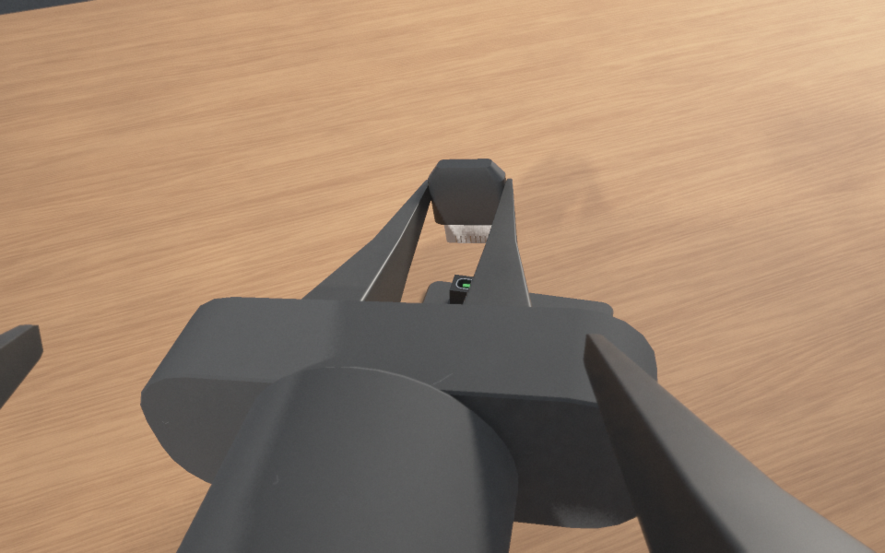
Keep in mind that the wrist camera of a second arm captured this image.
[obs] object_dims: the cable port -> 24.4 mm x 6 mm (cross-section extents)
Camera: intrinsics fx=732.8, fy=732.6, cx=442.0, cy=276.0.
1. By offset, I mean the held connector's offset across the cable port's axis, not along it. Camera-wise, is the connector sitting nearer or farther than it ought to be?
nearer
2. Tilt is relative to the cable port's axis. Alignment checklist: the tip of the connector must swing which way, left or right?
left
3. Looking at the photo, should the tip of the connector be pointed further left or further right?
It should be pointed further left.
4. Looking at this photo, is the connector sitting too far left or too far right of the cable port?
It's sitting too far left.
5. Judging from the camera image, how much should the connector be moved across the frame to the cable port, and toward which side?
4.0 mm toward the right
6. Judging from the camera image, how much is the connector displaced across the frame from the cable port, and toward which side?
4.0 mm toward the left
